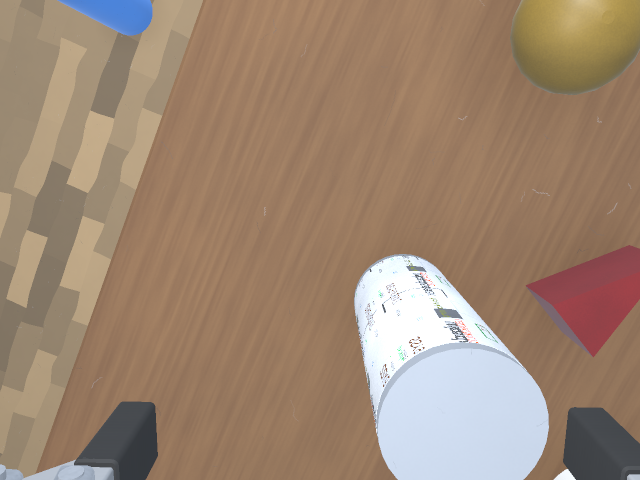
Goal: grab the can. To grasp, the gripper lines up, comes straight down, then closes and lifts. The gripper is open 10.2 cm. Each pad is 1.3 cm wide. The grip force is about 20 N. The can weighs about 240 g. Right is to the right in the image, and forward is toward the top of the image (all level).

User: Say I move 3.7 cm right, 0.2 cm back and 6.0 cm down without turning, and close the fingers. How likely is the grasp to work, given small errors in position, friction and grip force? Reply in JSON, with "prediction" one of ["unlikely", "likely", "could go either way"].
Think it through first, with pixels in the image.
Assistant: Open fingertips: [310, 348] and [593, 351]
Their height above the table: 10.4 cm
Way in: clear.
The fingers overlap it by 3.0 cm from their tips.
Width at the pads: 5.0 cm
Once gripped, the pads press on it about 15° from head-on.
Weight: about 240 g
Center of mass: [423, 346], 1.4 cm horizontally from the middle of where it's gripped
The pads can hold that.
Answer: {"prediction": "likely"}

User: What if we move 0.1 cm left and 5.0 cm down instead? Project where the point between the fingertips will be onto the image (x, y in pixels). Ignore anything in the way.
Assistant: [347, 353]

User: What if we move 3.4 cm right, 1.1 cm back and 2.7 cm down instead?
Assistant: [466, 416]
